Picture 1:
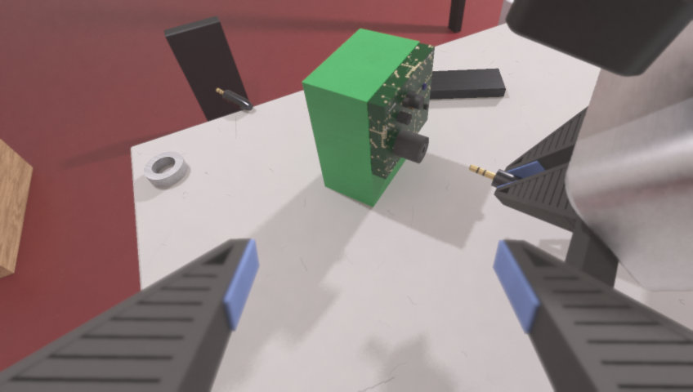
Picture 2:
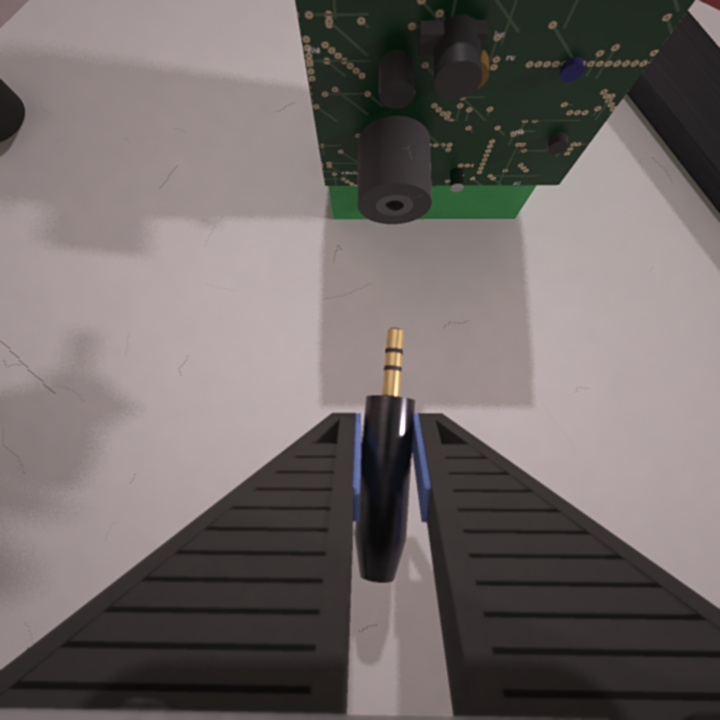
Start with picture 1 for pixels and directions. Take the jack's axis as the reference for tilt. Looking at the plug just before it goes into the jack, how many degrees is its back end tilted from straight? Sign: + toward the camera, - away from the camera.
+3°

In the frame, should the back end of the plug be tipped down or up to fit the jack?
up

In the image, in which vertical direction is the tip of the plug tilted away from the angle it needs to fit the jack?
Up
